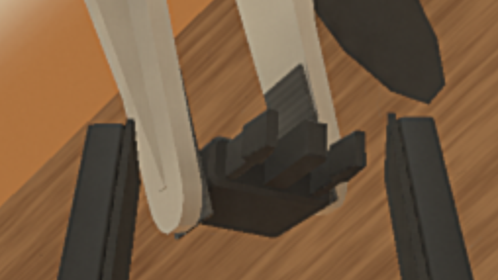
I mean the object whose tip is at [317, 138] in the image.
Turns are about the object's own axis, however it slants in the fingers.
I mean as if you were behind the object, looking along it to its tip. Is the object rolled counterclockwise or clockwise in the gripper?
Counterclockwise

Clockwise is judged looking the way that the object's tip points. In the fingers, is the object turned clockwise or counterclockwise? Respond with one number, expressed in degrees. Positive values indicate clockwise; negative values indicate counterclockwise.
-17

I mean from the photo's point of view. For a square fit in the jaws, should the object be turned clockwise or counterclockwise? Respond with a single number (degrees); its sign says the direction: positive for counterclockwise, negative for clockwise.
17

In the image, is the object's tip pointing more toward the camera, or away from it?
Toward

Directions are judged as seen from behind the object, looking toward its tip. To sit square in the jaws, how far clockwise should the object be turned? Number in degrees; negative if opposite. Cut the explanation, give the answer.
17
